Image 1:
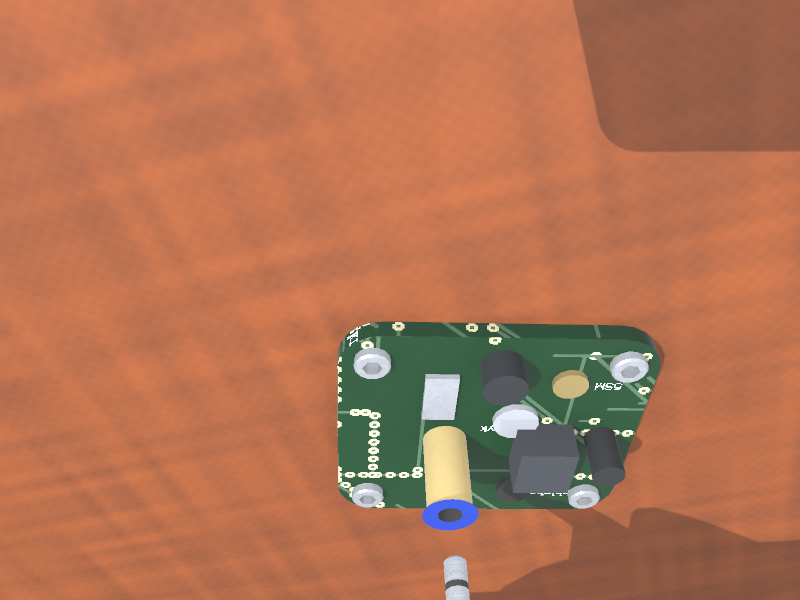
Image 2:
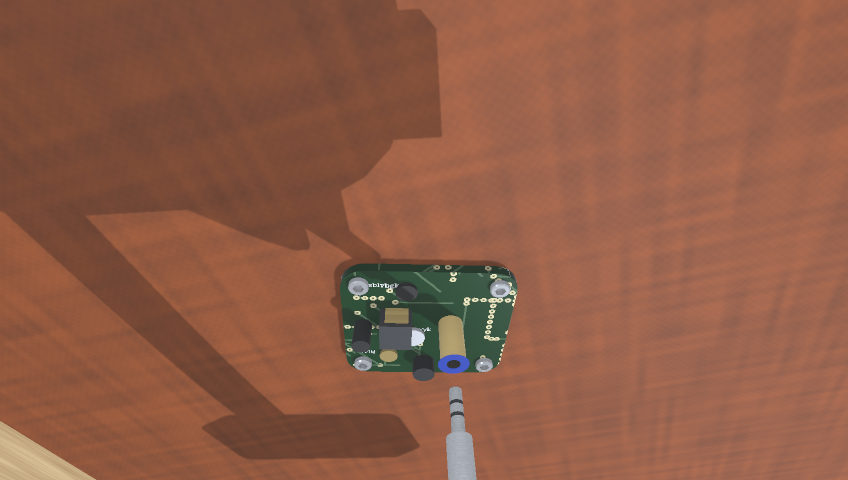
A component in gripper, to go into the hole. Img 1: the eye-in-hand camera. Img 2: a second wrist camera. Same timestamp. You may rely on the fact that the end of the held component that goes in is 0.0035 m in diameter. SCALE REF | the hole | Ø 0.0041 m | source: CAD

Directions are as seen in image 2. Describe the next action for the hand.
It's lined up and straight, so guide it straight in.
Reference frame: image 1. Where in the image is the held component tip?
(454, 559)
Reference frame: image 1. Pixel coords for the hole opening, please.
(450, 515)
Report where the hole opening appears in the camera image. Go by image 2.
(453, 364)
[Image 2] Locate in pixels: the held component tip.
(455, 388)
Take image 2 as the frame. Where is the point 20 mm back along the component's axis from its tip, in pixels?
(460, 462)
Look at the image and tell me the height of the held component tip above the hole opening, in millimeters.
8 mm
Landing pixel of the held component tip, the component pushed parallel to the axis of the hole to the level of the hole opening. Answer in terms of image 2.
(453, 364)
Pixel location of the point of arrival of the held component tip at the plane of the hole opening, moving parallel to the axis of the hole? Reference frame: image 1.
(451, 514)
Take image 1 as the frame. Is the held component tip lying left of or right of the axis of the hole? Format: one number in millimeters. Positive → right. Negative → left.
0
